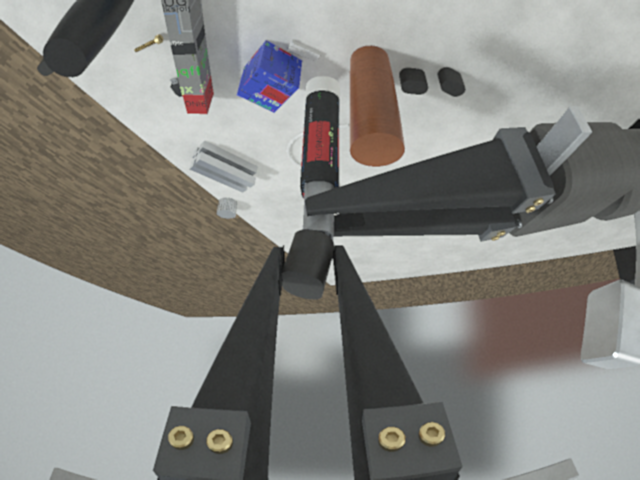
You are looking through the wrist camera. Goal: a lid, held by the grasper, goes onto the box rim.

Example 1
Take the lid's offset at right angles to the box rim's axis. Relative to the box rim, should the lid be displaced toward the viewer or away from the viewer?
Away from the viewer
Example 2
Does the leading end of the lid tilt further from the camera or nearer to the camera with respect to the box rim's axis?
further
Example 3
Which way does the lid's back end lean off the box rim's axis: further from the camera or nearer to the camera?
nearer
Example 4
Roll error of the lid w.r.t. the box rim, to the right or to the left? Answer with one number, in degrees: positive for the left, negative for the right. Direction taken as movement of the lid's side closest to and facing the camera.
-2
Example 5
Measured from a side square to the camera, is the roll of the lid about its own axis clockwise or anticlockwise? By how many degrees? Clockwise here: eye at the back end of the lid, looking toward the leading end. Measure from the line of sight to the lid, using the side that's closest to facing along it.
7° anticlockwise
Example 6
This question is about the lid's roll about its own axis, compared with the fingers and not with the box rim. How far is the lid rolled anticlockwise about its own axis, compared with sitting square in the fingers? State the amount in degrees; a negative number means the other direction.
-2
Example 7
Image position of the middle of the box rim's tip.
[318, 238]
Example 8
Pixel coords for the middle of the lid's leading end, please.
[314, 245]
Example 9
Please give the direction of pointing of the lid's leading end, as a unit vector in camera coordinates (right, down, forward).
[0.23, -0.83, 0.51]
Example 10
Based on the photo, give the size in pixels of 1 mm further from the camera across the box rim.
0.7
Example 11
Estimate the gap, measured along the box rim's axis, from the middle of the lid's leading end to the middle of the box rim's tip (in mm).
5.3
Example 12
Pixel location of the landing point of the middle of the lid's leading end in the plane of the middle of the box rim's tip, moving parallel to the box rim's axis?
[314, 234]
